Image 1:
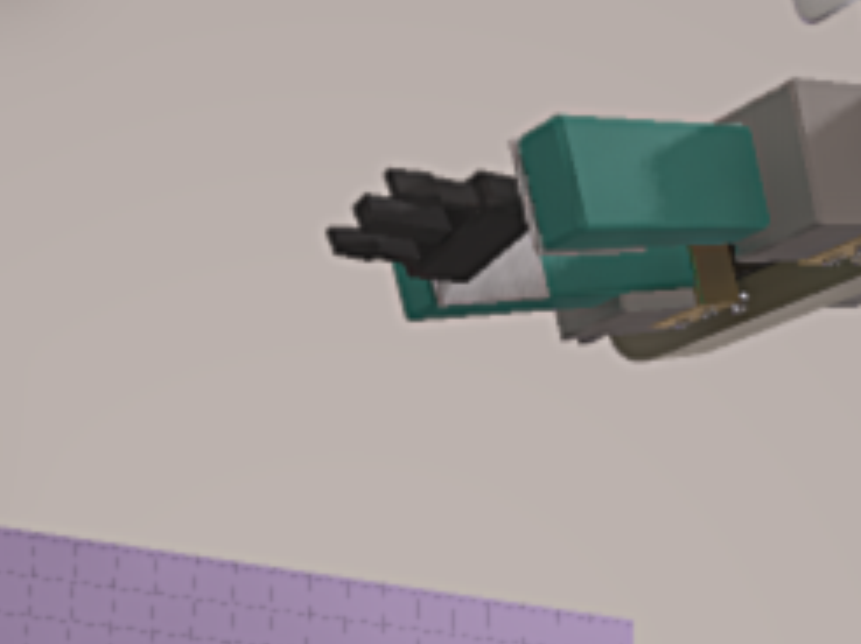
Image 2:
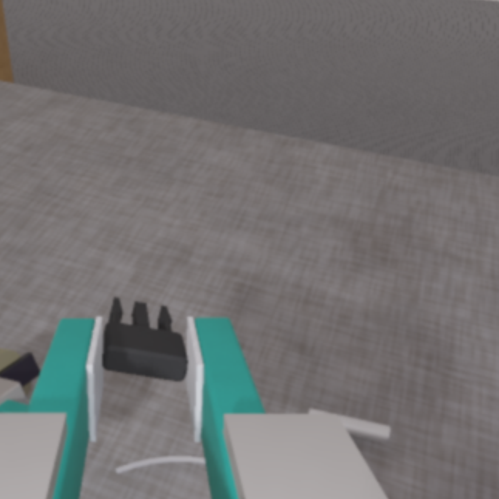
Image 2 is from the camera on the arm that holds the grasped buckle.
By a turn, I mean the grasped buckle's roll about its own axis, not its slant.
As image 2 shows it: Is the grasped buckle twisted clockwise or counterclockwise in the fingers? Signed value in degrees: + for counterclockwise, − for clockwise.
-13
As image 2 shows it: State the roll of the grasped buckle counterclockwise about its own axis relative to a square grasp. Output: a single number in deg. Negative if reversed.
-13
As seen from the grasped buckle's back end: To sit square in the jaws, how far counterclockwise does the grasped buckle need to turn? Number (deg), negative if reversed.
13
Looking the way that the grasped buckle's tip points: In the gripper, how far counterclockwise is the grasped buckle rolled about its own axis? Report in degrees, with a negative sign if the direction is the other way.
-13
